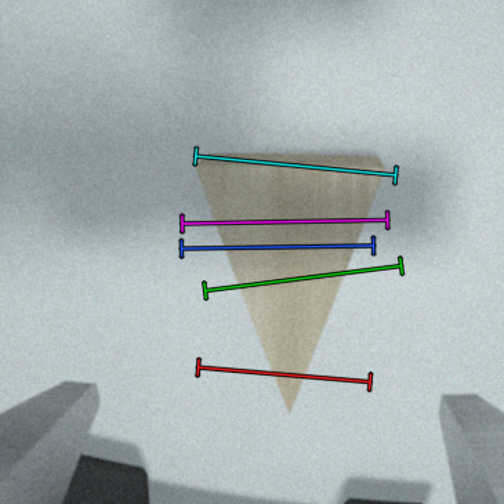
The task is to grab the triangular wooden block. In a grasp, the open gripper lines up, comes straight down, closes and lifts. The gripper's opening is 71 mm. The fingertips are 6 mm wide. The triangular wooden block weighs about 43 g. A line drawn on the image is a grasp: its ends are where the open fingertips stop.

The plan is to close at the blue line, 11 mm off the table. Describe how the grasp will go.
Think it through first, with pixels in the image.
Open fingertips: [181, 248] and [373, 245]
Way in: clear.
The fingers overlap it by 13 mm from their tips.
Width at the pads: 44 mm
Once gripped, the pads press on it about 20° from head-on.
Weight: about 43 g
Center of mass: [290, 248], 0 mm horizontally from the middle of where it's gripped
The pads can hold that.
Answer: It's held firmly, and lifts cleanly.
